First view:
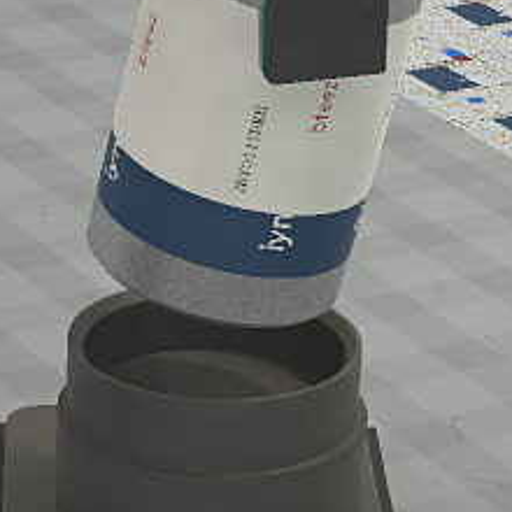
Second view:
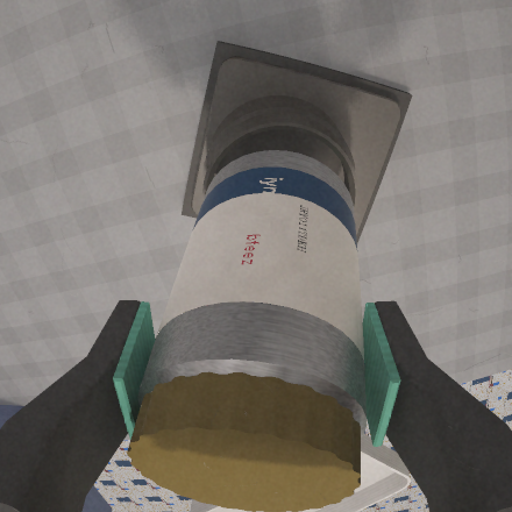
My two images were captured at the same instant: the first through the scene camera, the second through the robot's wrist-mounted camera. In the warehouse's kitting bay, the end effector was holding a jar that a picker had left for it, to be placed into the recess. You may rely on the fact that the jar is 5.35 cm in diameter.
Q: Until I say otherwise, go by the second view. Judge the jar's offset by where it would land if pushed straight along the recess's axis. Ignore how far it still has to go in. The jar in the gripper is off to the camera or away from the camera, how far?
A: To the camera, 2.0 mm.
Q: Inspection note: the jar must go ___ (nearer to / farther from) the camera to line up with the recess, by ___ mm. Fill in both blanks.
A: Farther from, 2.0 mm
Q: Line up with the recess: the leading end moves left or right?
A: right
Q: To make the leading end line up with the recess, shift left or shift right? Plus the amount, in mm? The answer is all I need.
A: right, 1.3 mm
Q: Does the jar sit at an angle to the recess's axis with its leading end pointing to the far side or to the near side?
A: near side
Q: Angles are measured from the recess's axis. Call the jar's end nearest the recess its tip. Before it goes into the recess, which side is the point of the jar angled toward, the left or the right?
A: It's angled toward the right.
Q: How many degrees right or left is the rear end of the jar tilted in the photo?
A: 7.1° left.
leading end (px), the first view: (211, 268)
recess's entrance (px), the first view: (215, 338)
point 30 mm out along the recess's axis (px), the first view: (220, 205)
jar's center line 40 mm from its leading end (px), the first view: (257, 93)
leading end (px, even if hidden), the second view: (278, 213)
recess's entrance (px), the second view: (280, 198)
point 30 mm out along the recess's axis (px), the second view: (284, 236)
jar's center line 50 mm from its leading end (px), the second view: (264, 321)
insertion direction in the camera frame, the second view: [0.01, -0.48, 0.88]
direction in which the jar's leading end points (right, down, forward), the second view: [0.12, -0.63, 0.77]
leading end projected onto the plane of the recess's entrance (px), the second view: (277, 194)
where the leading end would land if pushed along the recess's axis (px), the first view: (208, 342)
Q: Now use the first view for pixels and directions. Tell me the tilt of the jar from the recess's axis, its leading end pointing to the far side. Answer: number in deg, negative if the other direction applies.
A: 2.9
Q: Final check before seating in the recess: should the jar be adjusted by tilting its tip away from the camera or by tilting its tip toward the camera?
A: It should be adjusted by tilting its tip 2.9° toward the camera.
